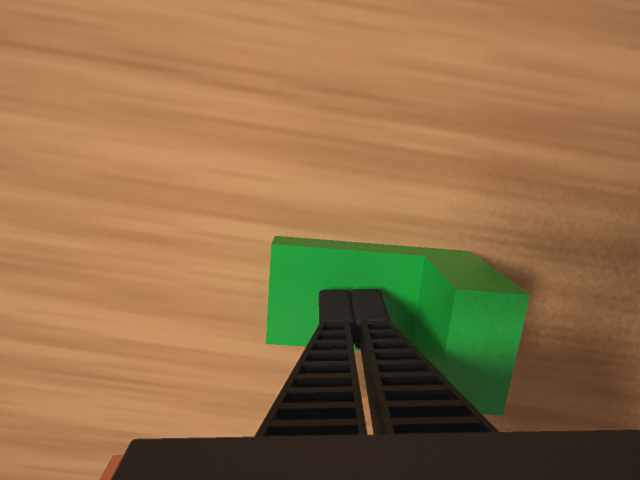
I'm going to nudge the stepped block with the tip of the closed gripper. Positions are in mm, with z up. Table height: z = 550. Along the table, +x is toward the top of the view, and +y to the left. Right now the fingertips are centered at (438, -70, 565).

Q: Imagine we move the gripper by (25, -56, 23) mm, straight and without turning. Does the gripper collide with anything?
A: Yes.

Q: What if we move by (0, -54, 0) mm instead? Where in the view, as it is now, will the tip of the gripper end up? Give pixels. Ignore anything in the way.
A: (508, 301)
